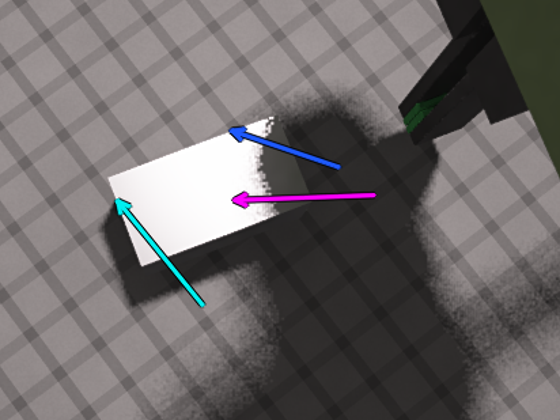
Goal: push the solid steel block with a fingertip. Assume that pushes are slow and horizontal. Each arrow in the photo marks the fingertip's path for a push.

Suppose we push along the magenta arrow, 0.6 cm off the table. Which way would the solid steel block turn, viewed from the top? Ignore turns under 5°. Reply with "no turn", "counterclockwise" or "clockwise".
no turn
